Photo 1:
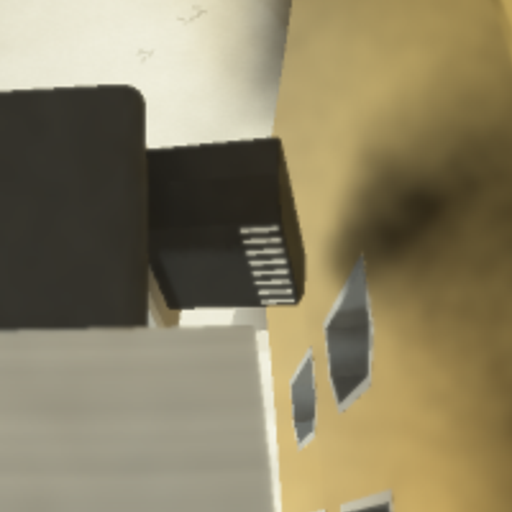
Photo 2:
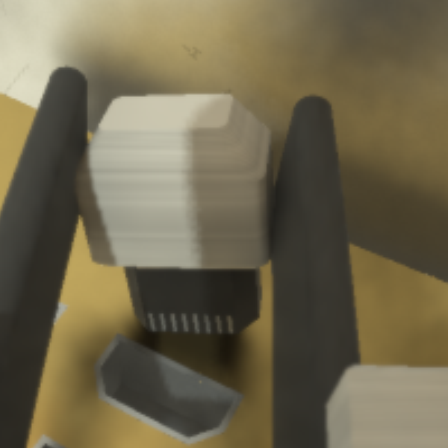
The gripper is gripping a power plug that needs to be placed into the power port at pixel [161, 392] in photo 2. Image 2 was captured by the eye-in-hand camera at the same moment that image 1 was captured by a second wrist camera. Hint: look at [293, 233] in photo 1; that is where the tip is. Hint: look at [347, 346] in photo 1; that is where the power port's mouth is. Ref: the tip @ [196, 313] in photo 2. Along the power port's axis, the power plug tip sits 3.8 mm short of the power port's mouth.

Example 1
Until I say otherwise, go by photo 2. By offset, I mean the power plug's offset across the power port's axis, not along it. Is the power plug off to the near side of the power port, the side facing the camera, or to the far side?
far

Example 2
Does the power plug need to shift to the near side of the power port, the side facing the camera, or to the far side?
near

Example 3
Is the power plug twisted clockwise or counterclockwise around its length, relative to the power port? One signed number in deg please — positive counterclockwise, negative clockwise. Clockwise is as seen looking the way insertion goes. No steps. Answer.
19

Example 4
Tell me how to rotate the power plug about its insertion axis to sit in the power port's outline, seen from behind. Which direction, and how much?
Clockwise, 19 degrees

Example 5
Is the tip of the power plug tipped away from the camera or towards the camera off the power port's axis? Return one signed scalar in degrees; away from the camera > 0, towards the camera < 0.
-12

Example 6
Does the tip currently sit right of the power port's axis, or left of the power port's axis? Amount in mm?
3.8 mm right
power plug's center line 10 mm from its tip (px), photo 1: [198, 239]
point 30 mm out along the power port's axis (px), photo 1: [31, 365]
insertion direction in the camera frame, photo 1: [0.99, -0.07, -0.11]
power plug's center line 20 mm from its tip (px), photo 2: [180, 204]
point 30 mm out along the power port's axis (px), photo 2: [171, 270]
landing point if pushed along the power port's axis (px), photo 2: [195, 326]
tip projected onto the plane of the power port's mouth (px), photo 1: [329, 230]
